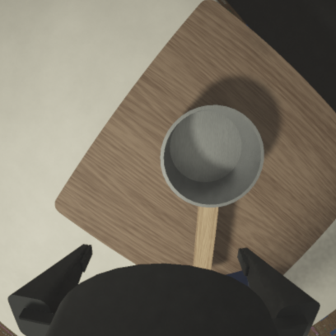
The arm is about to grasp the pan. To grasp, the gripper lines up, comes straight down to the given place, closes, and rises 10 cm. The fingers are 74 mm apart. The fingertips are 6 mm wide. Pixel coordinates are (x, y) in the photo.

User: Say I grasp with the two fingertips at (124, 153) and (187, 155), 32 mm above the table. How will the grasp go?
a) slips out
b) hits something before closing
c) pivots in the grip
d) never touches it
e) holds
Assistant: e
